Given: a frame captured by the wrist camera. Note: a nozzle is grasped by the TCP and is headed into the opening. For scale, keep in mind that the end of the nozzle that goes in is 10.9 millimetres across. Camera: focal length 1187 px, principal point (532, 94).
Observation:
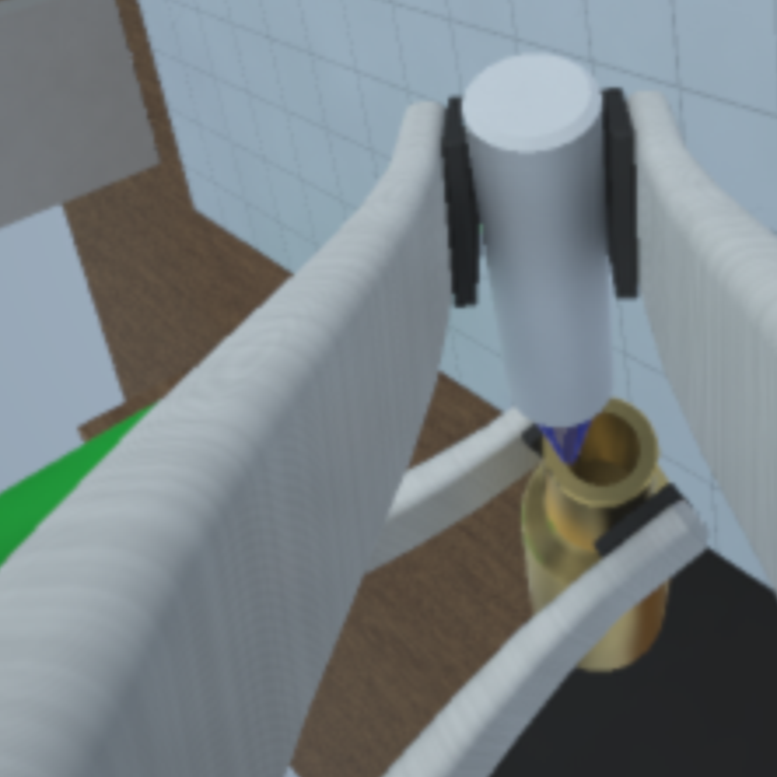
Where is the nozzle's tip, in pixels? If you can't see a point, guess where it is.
(568, 456)

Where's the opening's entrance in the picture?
(601, 448)

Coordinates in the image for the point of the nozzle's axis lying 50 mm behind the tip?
(543, 218)

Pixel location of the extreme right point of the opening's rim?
(640, 448)

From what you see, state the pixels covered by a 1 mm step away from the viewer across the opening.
6.5

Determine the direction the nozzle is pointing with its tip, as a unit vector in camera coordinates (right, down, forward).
[0.07, 0.72, 0.69]

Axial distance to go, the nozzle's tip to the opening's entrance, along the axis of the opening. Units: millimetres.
11.4 mm

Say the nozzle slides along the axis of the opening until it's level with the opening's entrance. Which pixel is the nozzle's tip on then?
(569, 488)

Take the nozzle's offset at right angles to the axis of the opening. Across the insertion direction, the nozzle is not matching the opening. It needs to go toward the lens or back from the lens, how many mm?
Back from the lens, 6.2 mm.

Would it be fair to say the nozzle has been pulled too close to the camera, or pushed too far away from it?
pulled

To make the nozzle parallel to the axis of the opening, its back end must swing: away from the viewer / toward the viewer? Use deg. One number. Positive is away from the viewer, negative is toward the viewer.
-6

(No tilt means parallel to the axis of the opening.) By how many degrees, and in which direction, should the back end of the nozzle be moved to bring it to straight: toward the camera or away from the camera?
6°, toward the camera

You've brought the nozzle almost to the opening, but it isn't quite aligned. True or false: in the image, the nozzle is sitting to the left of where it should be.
True

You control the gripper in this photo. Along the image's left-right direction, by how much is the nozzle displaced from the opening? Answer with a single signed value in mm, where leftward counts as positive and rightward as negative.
+4.7 mm

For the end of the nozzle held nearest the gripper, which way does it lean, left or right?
left

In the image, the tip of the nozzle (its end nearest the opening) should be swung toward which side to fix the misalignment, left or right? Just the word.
left

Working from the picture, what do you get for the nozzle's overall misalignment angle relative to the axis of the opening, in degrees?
7°

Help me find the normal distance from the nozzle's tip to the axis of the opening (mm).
7.7 mm
